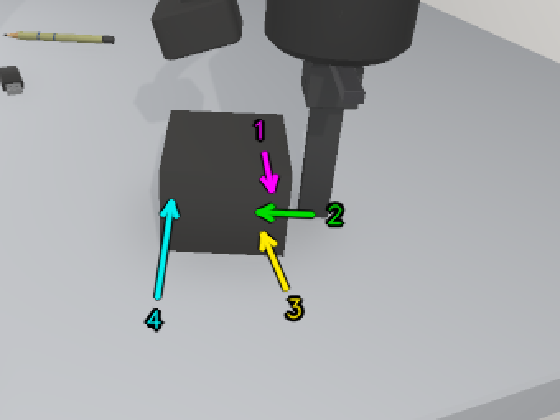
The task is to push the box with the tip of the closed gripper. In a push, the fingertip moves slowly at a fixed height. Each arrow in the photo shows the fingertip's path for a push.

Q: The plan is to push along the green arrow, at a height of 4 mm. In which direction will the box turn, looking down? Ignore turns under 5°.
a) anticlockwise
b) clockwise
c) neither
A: c

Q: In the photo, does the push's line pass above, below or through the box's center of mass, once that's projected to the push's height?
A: Through it

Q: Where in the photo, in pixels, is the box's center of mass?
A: (224, 179)

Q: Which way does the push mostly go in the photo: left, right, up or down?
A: left
